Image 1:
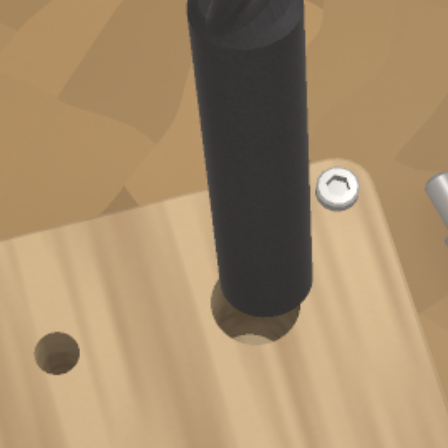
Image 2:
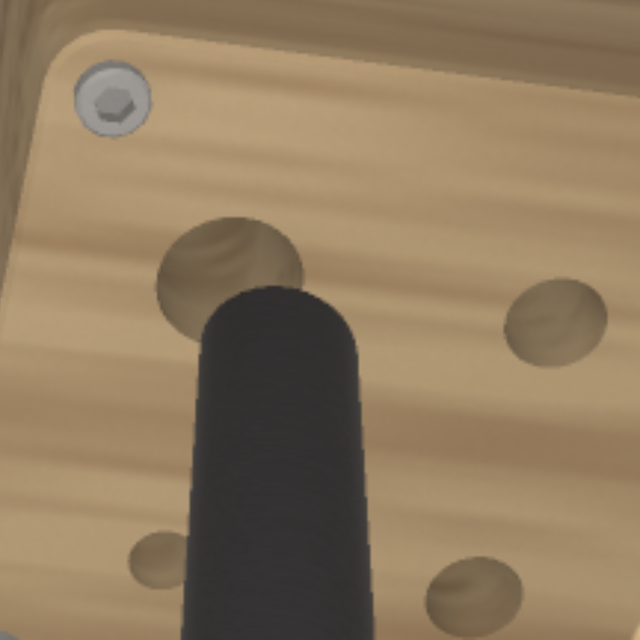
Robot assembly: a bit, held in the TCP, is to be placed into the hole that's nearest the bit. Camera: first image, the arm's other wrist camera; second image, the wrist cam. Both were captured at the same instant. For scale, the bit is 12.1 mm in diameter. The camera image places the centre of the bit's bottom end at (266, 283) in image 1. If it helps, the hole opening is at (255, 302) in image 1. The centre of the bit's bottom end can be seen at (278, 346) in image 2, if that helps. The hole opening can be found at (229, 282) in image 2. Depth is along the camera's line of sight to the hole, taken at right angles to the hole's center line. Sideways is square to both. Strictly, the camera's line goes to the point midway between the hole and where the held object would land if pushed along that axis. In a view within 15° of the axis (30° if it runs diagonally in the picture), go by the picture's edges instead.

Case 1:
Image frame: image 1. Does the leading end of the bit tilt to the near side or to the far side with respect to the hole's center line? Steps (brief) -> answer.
If it were straight, the bit would be seen about 22° from end-on
It's seen about 34° from end-on
Its rear end leans 34 - 22 = 12° to the far side, so its leading end points to the near side
Answer: Near side
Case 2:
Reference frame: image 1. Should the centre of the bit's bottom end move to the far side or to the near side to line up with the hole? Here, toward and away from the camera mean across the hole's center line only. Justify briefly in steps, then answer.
Image 1: leading end at (266, 283), hole at (255, 302)
Image 2: leading end at (278, 346), hole at (229, 282)
Let g be the gap along the axis, d the offset away from image 1's camera, and s the offset to the right in image 1
s ≈ 1.2 mm
In image 1 it looks 2.6 mm out along the axis: 0.37 g + 0.93 d - 0.01 s = 2.6
In image 2 it looks 5.8 mm out along the axis: 0.54 g - 0.65 d - 0.54 s = 5.8
Solving: g = 10.4 mm, d = -1.3 mm
Answer: Far side
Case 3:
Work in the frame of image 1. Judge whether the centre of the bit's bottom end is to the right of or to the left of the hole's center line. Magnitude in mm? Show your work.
Leading end at (266, 283), hole at (255, 302)
Gap along the axis ≈ 10.4 mm
Pushed straight in, it lands at (263, 312)
Its miss has a component of 9.1 px right
Scale that way ≈ 7.3 px/mm
Offset = 9.1 / 7.3 = 1.2 mm
Answer: Right, 1.2 mm
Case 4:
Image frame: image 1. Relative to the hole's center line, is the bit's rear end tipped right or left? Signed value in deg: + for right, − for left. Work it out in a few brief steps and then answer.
Leading end at (266, 283)
30 mm back along its center line: (255, 136)
If it were straight, that would be at (276, 182)
The difference has a component of 24.9 px left
At about 8.81 px/mm, that's 24.9 / 8.81 = 2.8 mm
Its rear end leans asin(2.8 / 30) = 5° that way, so its leading end points right
Answer: -5
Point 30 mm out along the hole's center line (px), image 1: (263, 210)
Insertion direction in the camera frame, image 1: [0.00, 0.30, 0.95]
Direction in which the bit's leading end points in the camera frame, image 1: [0.08, 0.49, 0.87]
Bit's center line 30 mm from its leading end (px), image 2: (277, 587)
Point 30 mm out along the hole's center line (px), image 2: (314, 505)
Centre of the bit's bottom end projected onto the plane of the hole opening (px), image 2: (250, 277)
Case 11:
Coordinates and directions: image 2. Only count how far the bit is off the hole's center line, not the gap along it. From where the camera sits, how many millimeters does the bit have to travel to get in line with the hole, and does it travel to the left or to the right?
1.8 mm, to the left
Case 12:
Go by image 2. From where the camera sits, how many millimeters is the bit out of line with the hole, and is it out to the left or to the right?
1.8 mm, to the right
